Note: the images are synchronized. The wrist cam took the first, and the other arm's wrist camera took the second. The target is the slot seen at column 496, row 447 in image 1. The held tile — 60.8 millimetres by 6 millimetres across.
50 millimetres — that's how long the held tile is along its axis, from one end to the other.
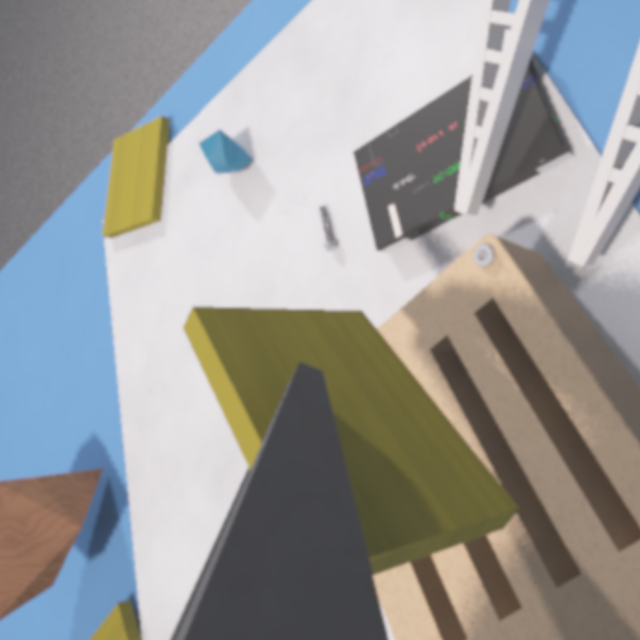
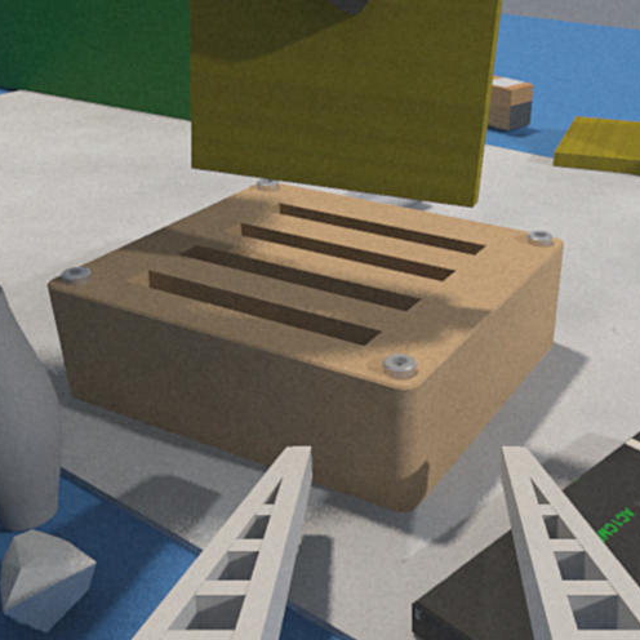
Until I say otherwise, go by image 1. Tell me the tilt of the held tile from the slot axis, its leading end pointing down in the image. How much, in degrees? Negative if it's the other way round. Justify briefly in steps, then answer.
Leading end at [424, 404]
30 mm back along its center line: [324, 416]
If it were straight, that would be at [339, 405]
The difference has a component of 10.1 px down in the image
At about 5.28 px/mm, that's 10.1 / 5.28 = 1.9 mm
Its tail end leans asin(1.9 / 30) = 4° that way, so its leading end points up in the image
=> -4

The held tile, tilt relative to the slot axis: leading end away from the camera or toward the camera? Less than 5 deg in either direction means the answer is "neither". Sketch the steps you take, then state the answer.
If it were straight, the held tile would be seen about 34° from end-on
It's seen about 42° from end-on
Its tail end leans 42 - 34 = 8° away from the camera, so its leading end points toward the camera
=> toward

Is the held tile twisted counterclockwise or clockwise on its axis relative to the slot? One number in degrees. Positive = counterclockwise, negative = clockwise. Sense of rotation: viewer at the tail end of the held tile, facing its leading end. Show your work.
Across its leading end, its midline runs from [358, 319] to [512, 518]
Matched to the slot, that would run from [372, 299] to [490, 539]
So it's rolled about 14° counterclockwise
=> 14

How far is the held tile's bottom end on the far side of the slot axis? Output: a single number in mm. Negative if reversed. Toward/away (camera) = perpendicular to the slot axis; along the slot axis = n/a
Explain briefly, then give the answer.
Image 1: leading end at [424, 404], slot at [496, 447]
Image 2: leading end at [332, 185], slot at [293, 275]
Let g be the gap along the axis, d the offset away from image 1's camera, and s the offset downward in image 1
s ≈ -10.6 mm
In image 1 it looks 14.8 mm out along the axis: 0.48 g + 0.88 d + 0.05 s = 14.8
In image 2 it looks 18.2 mm out along the axis: 0.91 g + 0.18 d + 0.36 s = 18.2
Solving: g = 23.3 mm, d = 4.7 mm
=> 4.7

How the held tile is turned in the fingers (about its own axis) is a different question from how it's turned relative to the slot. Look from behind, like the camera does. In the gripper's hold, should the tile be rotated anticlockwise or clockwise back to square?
It should be rotated anticlockwise by 2 degrees.

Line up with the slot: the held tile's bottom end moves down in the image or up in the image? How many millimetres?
down, 10.6 mm
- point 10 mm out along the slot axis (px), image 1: [475, 449]
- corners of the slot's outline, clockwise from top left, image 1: [429, 349], [447, 334], [581, 573], [556, 588]
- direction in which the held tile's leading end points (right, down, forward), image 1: [0.73, 0.16, 0.66]
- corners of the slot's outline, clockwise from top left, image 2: [177, 254], [197, 244], [422, 298], [406, 311]
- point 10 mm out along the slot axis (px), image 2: [291, 234]
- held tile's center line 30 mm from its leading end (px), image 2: [340, 31]
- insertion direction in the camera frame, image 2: [-0.01, 0.85, 0.52]
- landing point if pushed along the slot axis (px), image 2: [335, 287]
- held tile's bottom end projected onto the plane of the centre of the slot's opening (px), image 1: [474, 404]

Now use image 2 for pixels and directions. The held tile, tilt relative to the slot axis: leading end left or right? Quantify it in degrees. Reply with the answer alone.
left, 5 deg
